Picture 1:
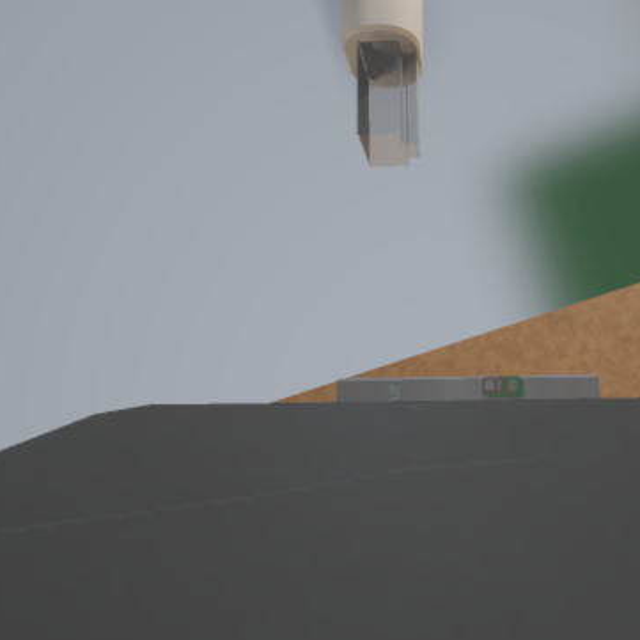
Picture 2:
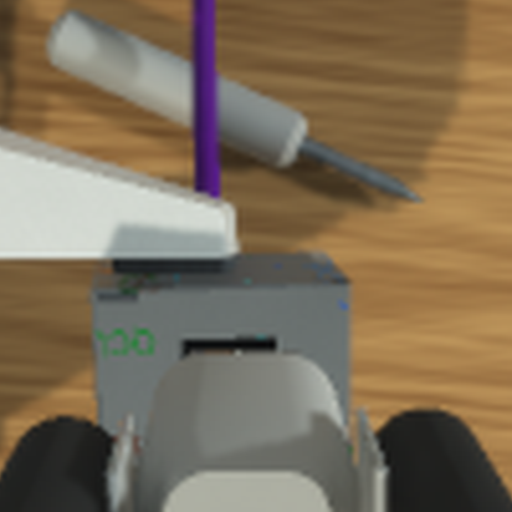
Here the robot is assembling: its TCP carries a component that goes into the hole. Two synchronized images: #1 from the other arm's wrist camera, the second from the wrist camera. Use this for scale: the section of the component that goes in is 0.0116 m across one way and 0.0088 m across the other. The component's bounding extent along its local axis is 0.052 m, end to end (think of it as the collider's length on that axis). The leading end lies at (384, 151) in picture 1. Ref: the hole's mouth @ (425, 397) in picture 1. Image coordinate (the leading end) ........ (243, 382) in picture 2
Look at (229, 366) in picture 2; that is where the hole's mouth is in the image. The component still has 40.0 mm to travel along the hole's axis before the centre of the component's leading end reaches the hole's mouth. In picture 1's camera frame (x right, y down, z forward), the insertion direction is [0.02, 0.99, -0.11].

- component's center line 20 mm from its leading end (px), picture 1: (383, 31)
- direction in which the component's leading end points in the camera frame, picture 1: [0.01, 1.00, -0.05]
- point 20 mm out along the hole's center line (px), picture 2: (238, 398)
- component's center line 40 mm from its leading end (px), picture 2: (246, 482)
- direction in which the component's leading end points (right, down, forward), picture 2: [-0.01, -0.29, 0.96]
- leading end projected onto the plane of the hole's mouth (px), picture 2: (225, 319)
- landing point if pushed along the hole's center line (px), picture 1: (385, 397)
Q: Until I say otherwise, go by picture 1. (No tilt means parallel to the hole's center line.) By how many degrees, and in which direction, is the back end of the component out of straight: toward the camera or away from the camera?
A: 3°, toward the camera
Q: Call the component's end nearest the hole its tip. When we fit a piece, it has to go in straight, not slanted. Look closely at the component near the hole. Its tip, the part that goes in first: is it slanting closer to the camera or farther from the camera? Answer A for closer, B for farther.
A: B
